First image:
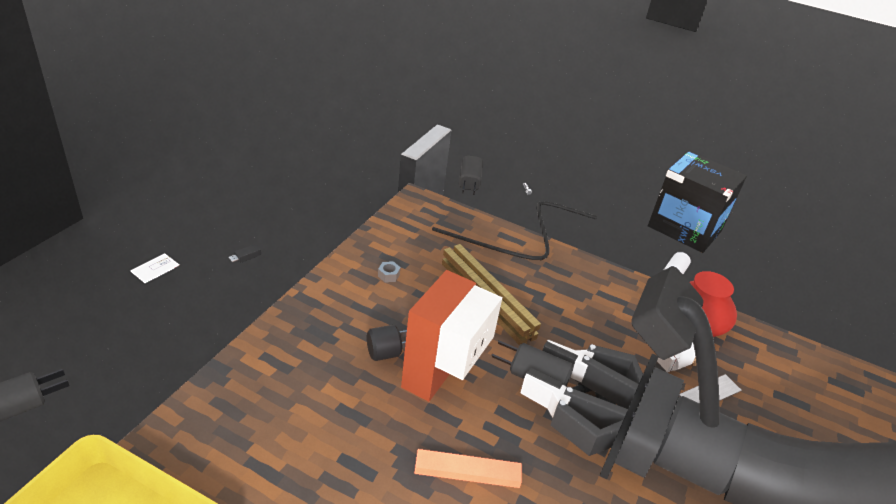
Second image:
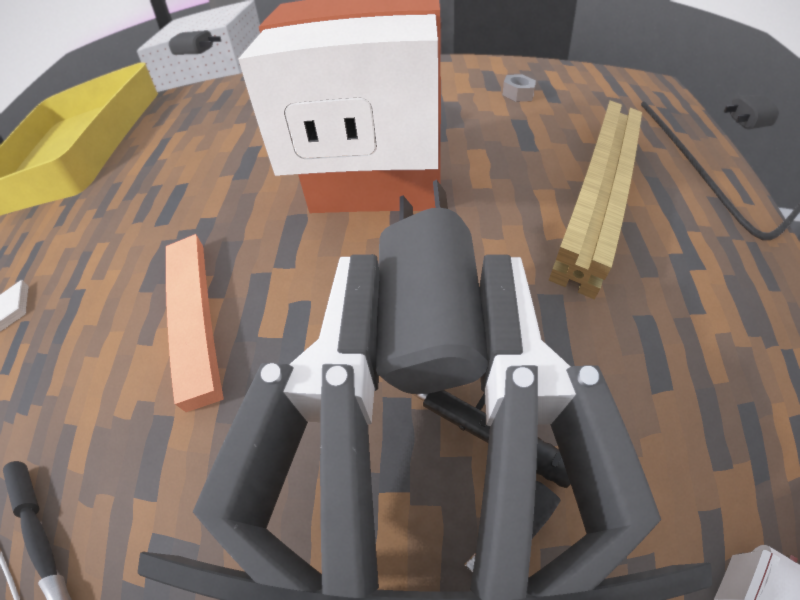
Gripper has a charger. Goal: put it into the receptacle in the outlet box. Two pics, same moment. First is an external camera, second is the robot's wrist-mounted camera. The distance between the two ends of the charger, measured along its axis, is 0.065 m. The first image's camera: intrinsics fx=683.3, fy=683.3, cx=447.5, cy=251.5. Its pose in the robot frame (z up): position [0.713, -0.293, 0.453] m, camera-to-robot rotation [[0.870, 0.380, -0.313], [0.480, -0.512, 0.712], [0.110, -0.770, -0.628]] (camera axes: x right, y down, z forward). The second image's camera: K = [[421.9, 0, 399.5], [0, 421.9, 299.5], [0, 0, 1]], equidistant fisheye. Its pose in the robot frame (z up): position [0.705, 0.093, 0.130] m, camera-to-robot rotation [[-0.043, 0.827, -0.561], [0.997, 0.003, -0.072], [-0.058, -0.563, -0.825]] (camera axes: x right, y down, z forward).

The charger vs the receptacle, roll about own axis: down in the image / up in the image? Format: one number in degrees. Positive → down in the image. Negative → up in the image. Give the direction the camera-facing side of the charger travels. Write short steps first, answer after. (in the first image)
Across its tip, its midline runs from (491, 356) to (498, 341)
Matched to the receptacle, that would run from (491, 354) to (498, 343)
So it's rolled about 29° down in the image
=> 29
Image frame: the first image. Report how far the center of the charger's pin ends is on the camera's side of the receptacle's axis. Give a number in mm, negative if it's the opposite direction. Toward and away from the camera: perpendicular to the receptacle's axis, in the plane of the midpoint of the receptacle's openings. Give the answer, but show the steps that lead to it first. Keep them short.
The first image: tip at (494, 348), receptacle at (478, 347)
The second image: tip at (422, 193), receptacle at (330, 130)
Let g be the gap along the axis, d the offset away from the first image's camera, and s the offset downward in the first image
s ≈ -4.6 mm
In the first image it looks 12.6 mm out along the axis: 0.98 g + 0.22 d = 12.6
In the second image it looks 34.9 mm across the axis (right is positive): 0.91 d - 0.41 s = 34.9
Solving: g = 4.7 mm, d = 36.3 mm
=> -36.3
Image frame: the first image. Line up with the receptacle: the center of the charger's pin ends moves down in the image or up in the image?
Down
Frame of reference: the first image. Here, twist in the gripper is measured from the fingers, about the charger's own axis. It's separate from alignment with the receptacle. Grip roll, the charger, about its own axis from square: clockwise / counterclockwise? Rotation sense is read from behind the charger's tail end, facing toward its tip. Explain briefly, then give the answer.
Across its tip, its midline runs from (491, 356) to (498, 341)
Square in the fingers, that would run from (491, 354) to (498, 343)
So it's rolled about 29° counterclockwise
=> Counterclockwise
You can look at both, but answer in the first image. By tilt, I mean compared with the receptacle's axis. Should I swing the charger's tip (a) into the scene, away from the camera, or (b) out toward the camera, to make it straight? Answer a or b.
a
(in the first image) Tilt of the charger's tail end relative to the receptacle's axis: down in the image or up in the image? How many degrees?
Up, 2°
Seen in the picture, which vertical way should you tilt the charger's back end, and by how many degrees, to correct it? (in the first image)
Down, 2°
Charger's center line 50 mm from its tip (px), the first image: (550, 372)
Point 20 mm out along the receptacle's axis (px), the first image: (501, 358)
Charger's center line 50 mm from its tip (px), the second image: (430, 323)
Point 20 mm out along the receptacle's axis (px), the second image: (319, 169)
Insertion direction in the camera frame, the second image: [0.04, -0.83, 0.56]
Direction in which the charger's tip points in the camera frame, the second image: [-0.01, -0.83, 0.56]
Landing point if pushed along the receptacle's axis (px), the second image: (422, 184)
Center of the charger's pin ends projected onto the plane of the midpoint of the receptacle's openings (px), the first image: (489, 346)
